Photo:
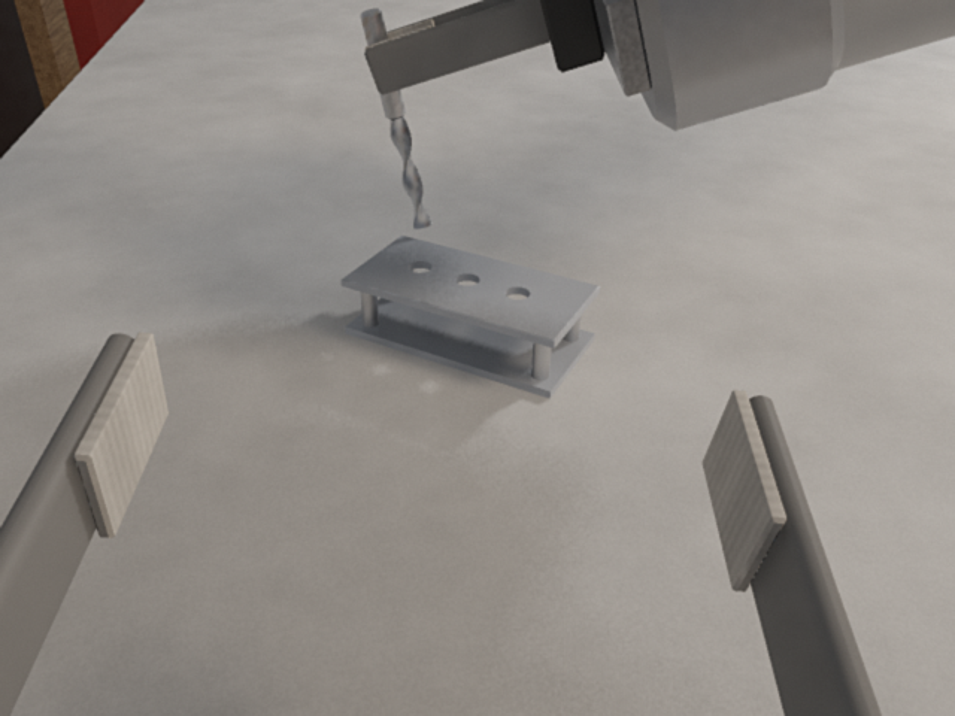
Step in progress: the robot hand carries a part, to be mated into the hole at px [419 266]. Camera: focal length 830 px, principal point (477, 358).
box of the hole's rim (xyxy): [407, 261, 432, 272]
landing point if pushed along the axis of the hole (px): (423, 234)
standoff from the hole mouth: 2.8 mm
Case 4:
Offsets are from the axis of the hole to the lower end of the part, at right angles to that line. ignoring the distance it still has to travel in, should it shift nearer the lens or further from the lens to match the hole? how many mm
nearer the lens, 21.3 mm
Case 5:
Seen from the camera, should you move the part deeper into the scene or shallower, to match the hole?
Shallower
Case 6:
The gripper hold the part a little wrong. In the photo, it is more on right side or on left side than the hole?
Right side
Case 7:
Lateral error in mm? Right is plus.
1.2 mm
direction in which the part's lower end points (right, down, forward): [0.18, 0.79, 0.58]
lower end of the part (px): (422, 226)
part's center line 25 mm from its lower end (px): (404, 151)
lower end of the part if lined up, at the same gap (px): (419, 258)
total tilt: 11.1°
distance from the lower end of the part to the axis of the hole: 21.4 mm
